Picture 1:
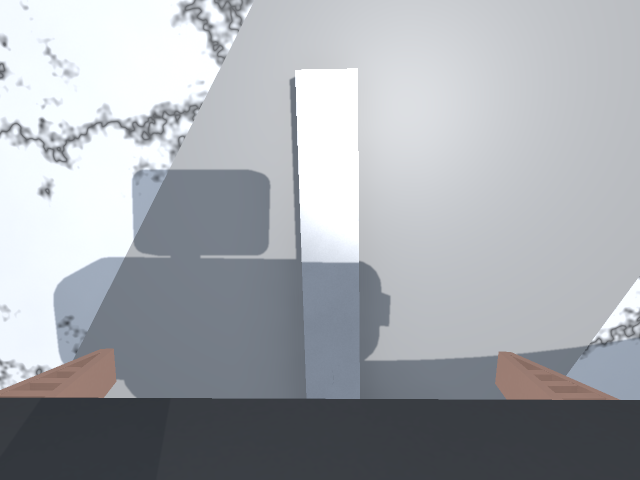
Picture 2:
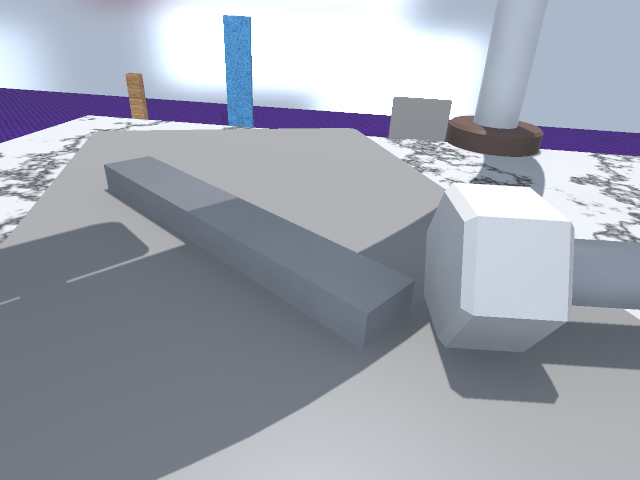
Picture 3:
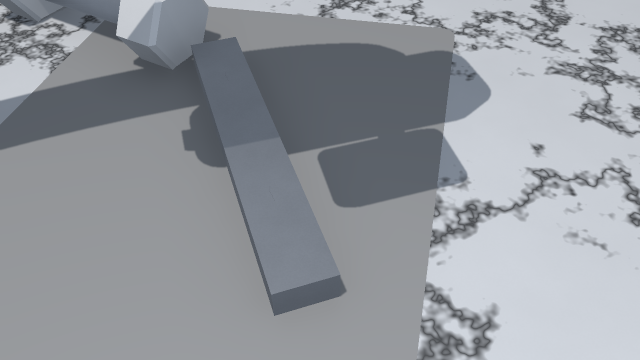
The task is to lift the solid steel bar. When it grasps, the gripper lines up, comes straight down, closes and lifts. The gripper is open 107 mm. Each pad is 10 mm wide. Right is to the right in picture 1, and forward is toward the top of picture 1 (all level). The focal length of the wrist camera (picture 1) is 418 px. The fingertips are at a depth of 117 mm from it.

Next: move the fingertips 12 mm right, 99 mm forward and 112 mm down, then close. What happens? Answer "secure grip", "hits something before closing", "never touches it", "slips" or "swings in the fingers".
swings in the fingers
